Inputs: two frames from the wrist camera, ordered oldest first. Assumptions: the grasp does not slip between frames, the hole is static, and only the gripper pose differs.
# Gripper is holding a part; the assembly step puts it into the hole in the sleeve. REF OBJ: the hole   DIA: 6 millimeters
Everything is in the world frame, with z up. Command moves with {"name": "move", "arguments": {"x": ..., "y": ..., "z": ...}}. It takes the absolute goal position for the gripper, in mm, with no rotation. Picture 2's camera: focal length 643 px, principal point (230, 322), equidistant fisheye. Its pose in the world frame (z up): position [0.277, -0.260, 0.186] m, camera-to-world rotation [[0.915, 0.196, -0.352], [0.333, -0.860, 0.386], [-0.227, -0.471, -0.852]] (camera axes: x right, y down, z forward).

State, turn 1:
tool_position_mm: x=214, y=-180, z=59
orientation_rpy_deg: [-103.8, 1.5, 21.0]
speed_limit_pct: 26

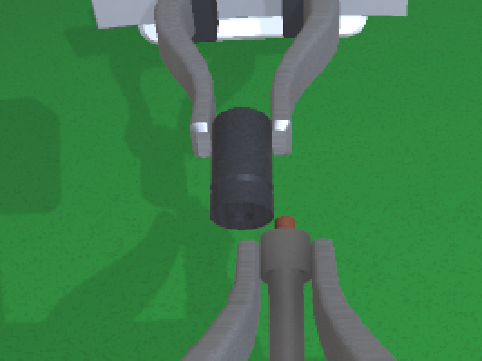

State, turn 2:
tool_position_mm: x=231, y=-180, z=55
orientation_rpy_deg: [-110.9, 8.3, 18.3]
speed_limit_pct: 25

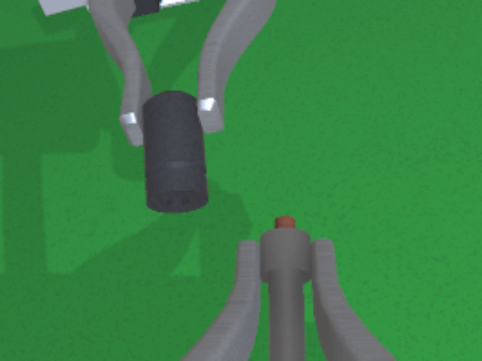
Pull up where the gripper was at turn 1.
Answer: x=214, y=-180, z=59
